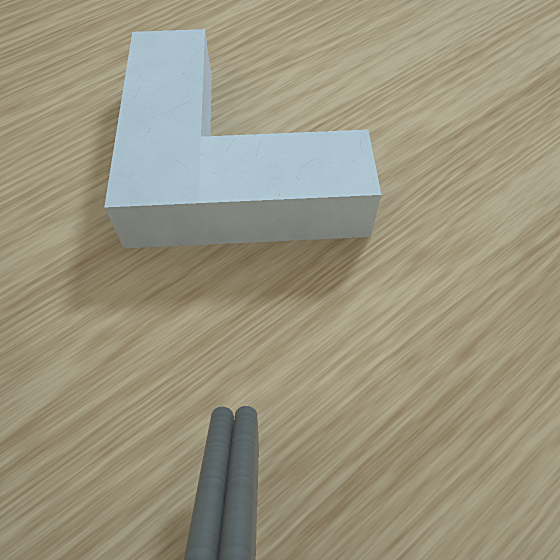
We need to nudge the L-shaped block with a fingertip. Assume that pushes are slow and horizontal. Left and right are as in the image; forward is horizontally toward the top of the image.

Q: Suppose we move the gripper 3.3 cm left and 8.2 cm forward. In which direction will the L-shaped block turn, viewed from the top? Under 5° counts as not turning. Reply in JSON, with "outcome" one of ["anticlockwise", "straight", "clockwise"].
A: {"outcome": "clockwise"}

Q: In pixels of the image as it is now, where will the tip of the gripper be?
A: (141, 166)

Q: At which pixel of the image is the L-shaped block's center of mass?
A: (211, 151)

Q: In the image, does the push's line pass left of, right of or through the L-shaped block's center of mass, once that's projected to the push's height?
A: Left of it
